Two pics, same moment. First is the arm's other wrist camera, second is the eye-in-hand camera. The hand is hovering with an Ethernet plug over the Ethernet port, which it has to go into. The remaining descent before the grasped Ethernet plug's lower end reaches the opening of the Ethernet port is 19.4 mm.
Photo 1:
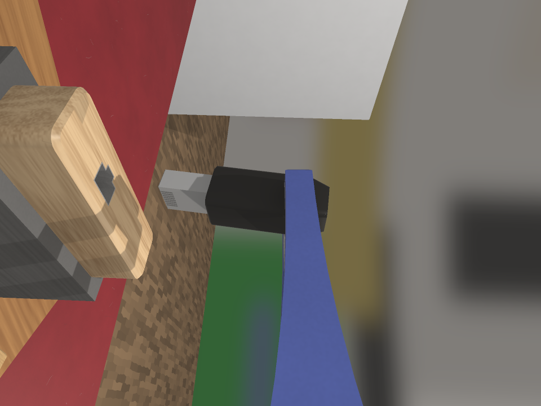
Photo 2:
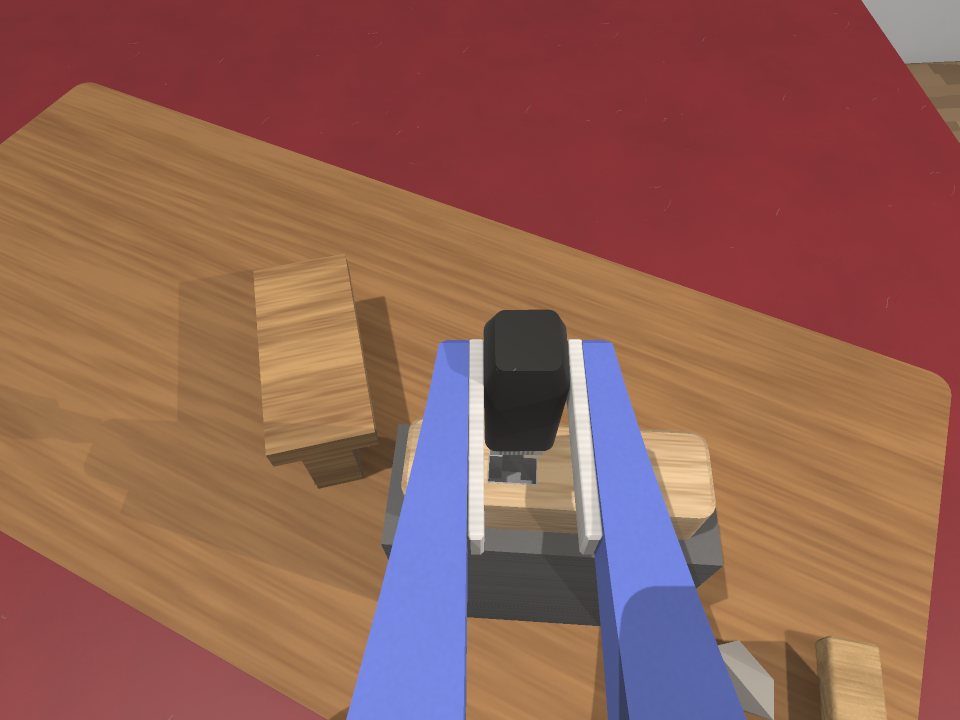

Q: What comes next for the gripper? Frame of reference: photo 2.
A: Tilt the Ethernet plug's rear end 6 deg away from the viewer, pivoting on its tip. Twist it 4 deg clockwise, as seen from its rear end. Shift the Ethernet plug 1 mm away from the viewer. Then guide it straight in.
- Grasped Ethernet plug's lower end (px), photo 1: (165, 189)
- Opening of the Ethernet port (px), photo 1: (105, 184)
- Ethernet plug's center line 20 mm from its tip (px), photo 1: (229, 197)
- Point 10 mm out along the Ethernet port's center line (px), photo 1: (136, 185)
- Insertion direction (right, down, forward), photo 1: [-1.00, -0.03, 0.02]
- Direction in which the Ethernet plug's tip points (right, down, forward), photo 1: [-0.99, -0.12, 0.09]
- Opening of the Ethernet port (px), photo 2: (512, 469)
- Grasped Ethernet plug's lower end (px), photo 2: (515, 441)
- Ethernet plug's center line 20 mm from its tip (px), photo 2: (519, 408)
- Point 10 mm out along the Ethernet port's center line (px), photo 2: (514, 453)
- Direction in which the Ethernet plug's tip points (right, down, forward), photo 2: [0.01, 0.43, 0.90]
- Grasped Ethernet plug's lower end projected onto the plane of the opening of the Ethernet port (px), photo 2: (512, 474)
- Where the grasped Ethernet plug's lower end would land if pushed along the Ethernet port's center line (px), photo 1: (104, 187)

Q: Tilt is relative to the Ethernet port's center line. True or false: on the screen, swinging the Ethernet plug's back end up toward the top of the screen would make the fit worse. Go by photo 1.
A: False
